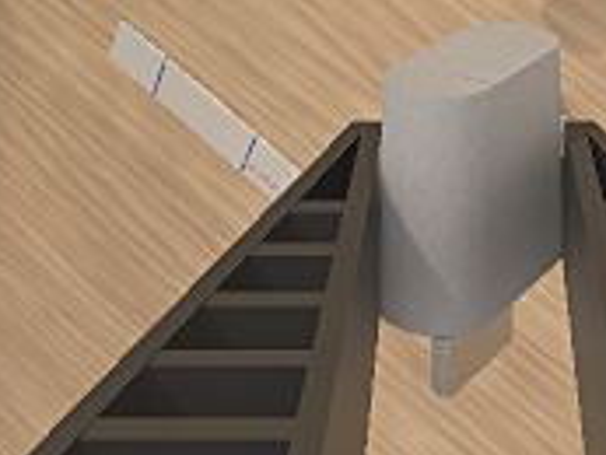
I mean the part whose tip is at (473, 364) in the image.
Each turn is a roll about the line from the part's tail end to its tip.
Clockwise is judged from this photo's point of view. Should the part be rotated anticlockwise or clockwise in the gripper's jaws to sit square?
anticlockwise
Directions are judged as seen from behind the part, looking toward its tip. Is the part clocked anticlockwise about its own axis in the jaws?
no
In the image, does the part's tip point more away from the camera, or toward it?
away
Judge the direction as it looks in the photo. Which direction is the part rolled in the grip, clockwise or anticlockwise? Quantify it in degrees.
32° clockwise
